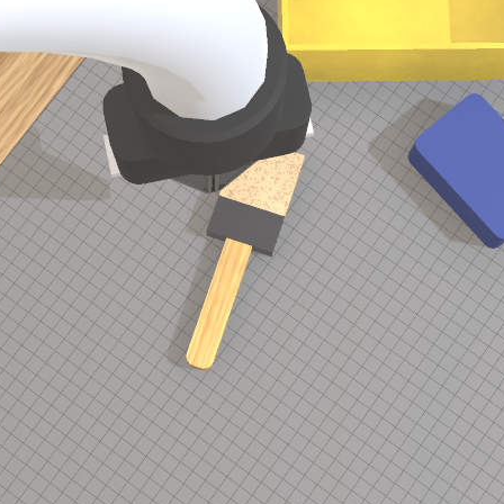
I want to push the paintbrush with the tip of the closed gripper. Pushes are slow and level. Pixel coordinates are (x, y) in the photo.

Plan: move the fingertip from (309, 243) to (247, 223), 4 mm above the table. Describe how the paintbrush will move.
It slides, and turns counterclockwise by about 20° (seen from above).

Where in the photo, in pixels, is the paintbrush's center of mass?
(242, 235)

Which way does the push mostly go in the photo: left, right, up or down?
left
